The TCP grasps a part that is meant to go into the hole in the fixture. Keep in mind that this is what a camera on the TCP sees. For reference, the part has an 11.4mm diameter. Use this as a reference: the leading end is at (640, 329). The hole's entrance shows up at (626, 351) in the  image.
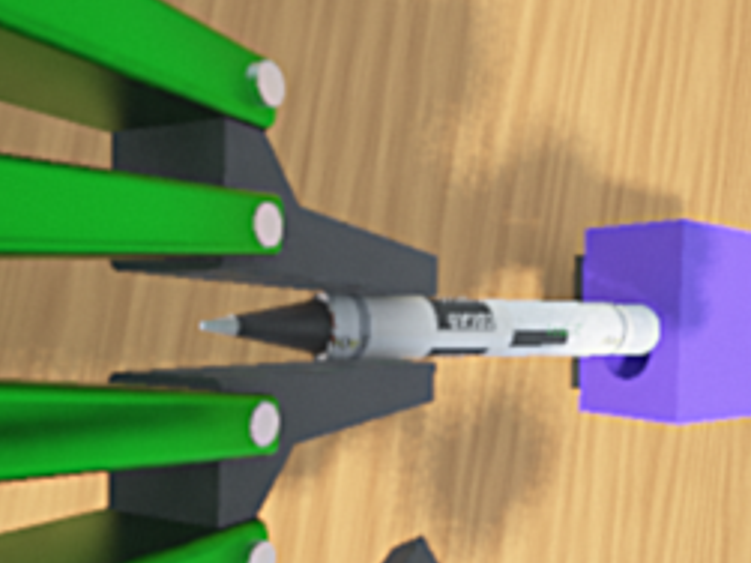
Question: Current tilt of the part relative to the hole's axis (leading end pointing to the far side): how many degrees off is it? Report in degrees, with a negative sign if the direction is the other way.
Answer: -2

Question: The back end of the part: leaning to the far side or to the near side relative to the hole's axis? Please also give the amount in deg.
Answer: 2° to the far side

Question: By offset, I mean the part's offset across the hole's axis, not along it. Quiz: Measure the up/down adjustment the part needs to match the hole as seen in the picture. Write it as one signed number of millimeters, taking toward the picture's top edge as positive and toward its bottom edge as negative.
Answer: -6 mm

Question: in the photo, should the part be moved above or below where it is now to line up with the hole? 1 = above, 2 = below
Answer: 2

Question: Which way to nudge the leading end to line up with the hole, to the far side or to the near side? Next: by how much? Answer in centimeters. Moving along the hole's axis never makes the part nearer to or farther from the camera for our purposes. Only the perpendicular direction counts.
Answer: 0.6 cm to the far side

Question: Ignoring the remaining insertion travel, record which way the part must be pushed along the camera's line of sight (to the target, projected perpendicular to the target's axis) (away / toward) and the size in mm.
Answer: Away, 6 mm
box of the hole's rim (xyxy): [602, 323, 650, 380]
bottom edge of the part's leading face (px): (640, 348)
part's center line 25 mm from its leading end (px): (571, 328)
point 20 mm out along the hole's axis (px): (574, 352)
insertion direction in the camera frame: [0.77, 0.01, 0.64]
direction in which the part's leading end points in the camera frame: [0.79, -0.01, 0.61]
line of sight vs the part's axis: 36°
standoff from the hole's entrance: 0.2 cm
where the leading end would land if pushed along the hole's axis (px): (646, 329)
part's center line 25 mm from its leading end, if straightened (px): (574, 327)
